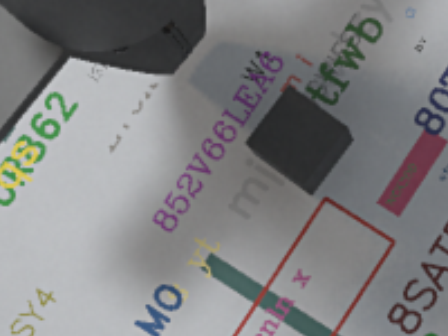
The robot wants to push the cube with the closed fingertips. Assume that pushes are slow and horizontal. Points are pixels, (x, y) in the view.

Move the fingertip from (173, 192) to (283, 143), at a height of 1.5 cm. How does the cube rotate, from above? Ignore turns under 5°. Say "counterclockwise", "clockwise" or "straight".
clockwise
